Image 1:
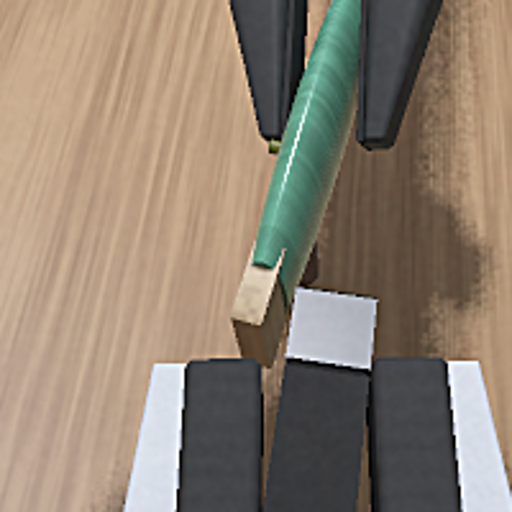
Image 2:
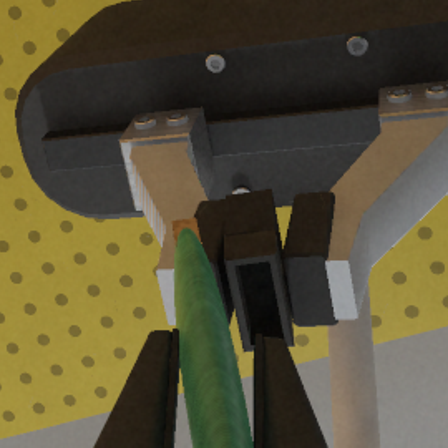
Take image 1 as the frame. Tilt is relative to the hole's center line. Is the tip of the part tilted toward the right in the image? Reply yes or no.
no
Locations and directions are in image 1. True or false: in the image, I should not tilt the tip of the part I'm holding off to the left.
True
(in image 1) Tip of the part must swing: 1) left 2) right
2
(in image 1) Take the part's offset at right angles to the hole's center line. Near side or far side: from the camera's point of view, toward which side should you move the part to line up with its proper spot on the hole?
Near side
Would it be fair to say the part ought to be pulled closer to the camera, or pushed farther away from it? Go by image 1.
pulled
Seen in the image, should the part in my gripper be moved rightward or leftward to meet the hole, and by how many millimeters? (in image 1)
Rightward, 9.1 mm
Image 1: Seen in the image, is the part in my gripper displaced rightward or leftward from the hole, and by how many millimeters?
Leftward, 9.1 mm
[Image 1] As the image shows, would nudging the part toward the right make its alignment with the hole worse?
No
